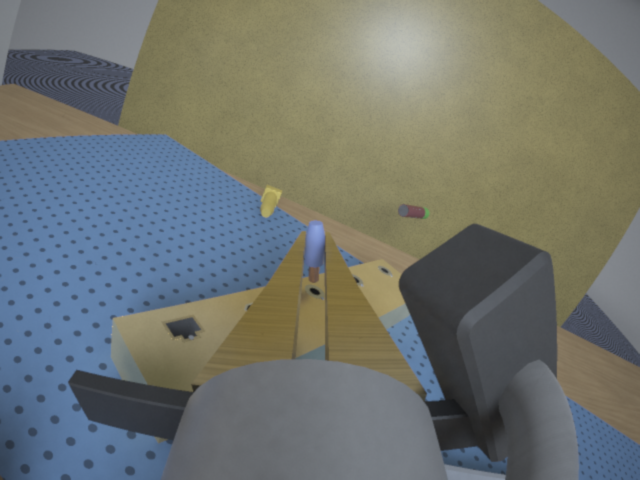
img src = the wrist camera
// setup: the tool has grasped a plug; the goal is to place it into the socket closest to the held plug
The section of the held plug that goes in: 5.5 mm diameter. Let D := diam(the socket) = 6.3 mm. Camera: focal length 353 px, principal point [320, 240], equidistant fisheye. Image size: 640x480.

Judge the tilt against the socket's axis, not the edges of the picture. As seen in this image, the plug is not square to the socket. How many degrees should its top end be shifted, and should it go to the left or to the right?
21 degrees, to the right
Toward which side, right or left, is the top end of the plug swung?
left
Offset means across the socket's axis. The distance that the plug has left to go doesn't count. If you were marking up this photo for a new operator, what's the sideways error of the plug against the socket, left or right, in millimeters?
Left, 3.1 mm
